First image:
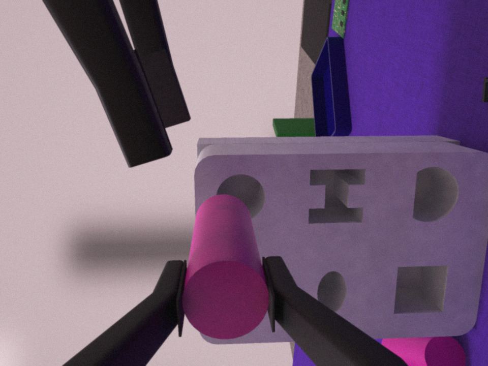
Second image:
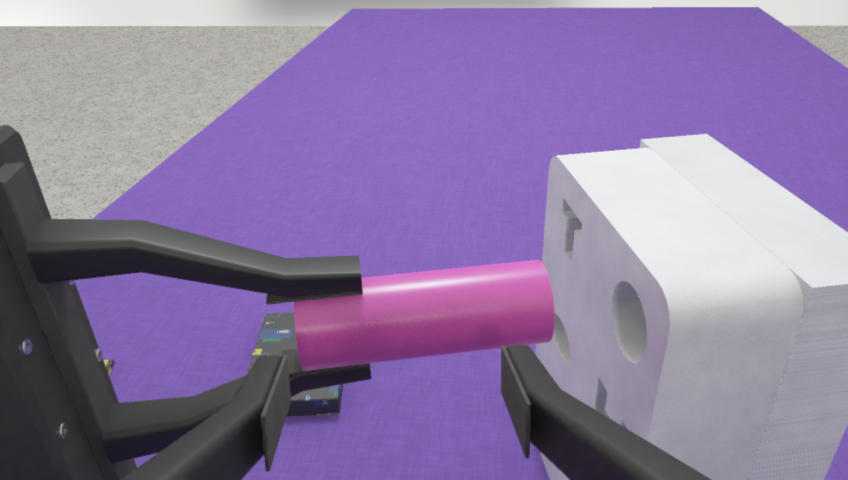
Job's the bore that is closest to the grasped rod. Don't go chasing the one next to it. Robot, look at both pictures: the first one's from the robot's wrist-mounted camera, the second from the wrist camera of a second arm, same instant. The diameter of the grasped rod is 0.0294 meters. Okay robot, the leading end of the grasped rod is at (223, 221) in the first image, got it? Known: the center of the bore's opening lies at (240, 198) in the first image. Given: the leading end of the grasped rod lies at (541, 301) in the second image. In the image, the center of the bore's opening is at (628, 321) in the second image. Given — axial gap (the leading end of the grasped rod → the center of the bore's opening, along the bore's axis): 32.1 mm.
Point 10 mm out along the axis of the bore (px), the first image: (241, 202)
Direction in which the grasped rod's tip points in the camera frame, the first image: [-0.06, -0.24, 0.97]
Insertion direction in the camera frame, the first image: [-0.06, -0.24, 0.97]
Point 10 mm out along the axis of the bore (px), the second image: (601, 324)
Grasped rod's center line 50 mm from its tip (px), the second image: (401, 316)
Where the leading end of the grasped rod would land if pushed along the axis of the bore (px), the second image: (628, 291)
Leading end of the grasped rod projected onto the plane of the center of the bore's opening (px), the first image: (222, 204)
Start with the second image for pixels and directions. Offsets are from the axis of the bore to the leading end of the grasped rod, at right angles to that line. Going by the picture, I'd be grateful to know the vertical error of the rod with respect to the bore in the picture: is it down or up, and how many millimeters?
Up, 10.6 mm
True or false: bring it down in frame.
True
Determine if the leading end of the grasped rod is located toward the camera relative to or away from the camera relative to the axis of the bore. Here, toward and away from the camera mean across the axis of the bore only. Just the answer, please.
Toward
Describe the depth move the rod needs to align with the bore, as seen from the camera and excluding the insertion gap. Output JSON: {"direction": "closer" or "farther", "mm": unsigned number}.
{"direction": "farther", "mm": 4.1}
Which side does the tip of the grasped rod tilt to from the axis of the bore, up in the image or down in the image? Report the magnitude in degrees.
0°
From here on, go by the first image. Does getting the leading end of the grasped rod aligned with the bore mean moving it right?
Yes
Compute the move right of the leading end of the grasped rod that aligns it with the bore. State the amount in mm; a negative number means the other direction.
+11.2
